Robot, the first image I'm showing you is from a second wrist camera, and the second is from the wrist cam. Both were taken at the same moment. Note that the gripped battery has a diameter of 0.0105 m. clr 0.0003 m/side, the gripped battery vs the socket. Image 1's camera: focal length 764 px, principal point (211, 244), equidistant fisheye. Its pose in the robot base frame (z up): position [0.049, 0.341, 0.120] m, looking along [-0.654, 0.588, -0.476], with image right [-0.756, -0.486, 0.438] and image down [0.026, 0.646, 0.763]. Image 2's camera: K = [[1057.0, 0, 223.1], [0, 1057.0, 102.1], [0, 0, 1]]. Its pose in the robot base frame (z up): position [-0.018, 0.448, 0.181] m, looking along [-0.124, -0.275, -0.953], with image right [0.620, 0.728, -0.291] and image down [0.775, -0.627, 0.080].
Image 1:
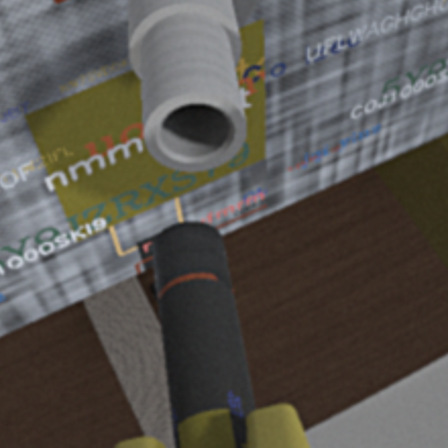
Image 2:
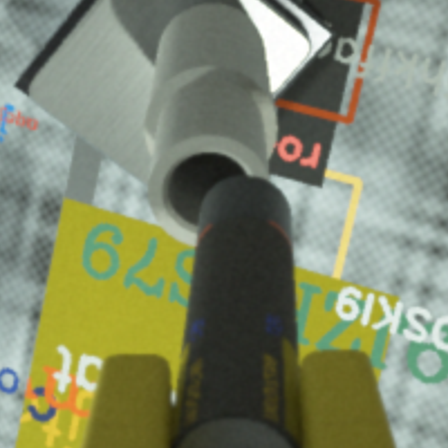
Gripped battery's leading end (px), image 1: (187, 243)
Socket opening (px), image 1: (195, 134)
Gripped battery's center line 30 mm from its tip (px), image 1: (215, 423)
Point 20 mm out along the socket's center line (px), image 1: (206, 227)
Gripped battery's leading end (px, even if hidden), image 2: (245, 215)
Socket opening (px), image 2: (209, 192)
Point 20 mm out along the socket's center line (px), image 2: (207, 265)
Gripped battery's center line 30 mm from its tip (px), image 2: (239, 365)
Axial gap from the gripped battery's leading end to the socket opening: 17 mm
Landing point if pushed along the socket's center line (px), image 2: (242, 157)
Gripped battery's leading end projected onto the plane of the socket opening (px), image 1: (179, 163)
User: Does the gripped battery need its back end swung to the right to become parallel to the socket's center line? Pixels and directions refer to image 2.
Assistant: Yes
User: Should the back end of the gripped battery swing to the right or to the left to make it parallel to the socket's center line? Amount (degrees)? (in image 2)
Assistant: Right, 2°
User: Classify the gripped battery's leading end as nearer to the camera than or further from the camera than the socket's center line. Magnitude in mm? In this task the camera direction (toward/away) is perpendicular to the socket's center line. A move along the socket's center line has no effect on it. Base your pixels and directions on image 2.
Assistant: Nearer, 5 mm
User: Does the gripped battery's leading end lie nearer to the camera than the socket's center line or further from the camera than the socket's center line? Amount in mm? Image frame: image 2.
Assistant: Nearer, 5 mm
